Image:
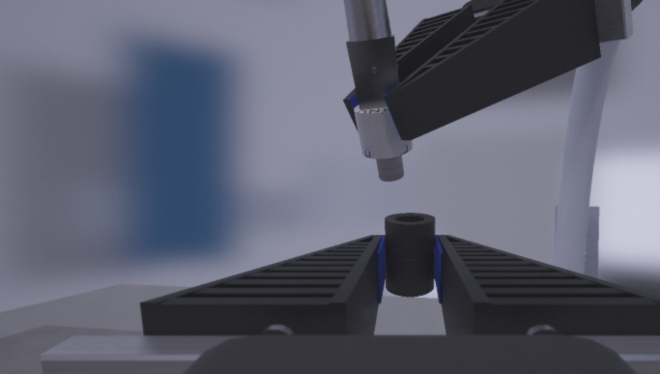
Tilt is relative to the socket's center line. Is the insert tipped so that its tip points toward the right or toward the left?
Its tip points toward the right.

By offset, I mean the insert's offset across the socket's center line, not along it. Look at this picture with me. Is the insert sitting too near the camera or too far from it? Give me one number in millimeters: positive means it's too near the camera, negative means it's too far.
-11.5 mm

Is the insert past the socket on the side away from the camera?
Yes

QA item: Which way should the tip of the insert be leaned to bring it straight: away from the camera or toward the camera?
The tip should be leaned 17° toward the camera.

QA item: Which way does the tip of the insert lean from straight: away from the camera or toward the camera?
The tip leans 17° away from the camera.

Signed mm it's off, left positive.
6.1 mm

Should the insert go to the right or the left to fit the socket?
It should go to the right.

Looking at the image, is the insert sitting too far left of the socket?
Yes
